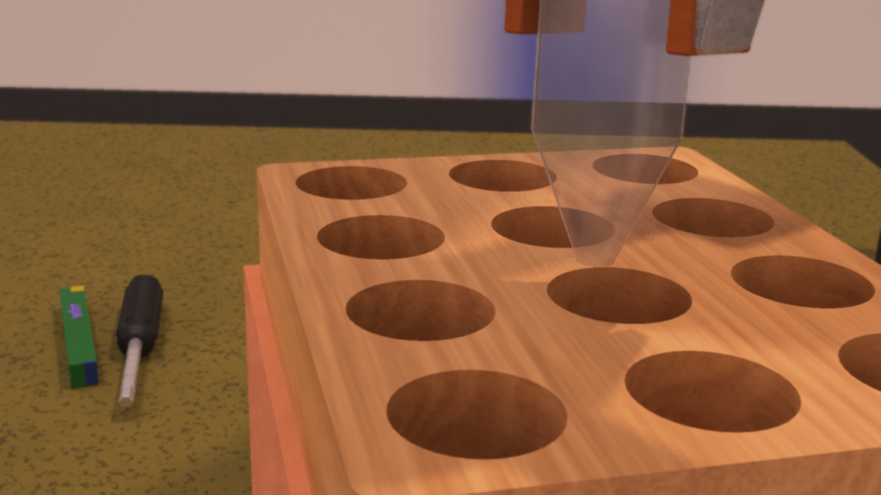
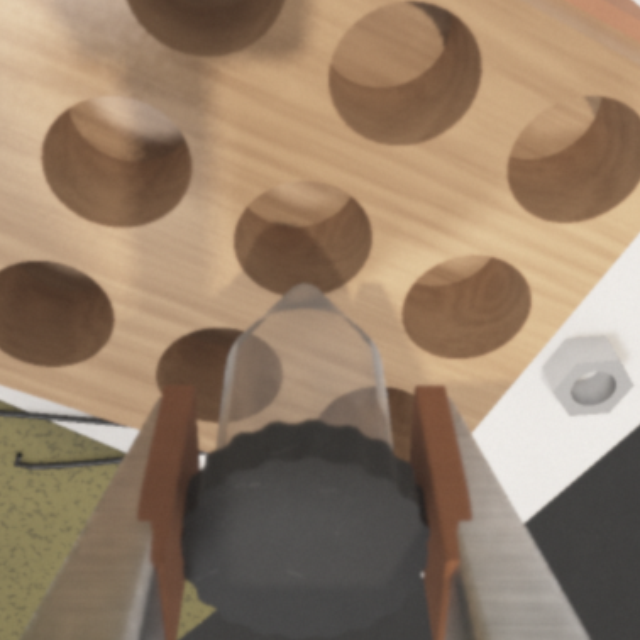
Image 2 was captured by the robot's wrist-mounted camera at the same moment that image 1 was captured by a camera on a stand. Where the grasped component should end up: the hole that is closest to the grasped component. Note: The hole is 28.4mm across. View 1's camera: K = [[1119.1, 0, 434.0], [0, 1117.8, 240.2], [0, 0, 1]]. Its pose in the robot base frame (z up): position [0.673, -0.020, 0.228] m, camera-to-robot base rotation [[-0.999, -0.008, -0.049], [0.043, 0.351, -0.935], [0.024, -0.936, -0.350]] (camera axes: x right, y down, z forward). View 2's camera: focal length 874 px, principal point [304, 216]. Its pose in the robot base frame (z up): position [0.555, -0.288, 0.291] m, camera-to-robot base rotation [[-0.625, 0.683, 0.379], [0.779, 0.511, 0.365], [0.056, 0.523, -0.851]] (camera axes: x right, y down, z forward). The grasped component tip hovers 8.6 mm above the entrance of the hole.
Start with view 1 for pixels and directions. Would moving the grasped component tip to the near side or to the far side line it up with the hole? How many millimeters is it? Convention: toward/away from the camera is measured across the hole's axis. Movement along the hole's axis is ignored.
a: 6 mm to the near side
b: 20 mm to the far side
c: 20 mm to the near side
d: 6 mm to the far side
d

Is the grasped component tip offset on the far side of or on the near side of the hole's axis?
Near side
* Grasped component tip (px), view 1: [594, 261]
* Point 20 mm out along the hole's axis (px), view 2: [309, 301]
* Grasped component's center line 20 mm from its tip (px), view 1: [603, 158]
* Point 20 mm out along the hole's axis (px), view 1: [627, 197]
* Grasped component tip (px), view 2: [304, 298]
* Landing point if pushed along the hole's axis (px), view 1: [591, 303]
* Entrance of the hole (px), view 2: [303, 241]

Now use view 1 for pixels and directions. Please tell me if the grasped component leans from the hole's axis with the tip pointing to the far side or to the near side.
Near side

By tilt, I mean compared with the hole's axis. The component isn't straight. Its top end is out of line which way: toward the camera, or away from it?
away

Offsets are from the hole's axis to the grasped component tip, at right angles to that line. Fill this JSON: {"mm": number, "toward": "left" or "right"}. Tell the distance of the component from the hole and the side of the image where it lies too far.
{"mm": 5, "toward": "left"}

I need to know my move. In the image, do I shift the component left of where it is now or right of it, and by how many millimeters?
Right of it, 5 mm
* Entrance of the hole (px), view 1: [618, 293]
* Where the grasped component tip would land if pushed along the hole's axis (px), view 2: [302, 273]
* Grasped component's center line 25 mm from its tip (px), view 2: [304, 376]

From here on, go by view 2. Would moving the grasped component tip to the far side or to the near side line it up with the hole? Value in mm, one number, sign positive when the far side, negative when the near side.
-8

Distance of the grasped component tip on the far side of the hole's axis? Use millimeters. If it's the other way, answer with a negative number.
8
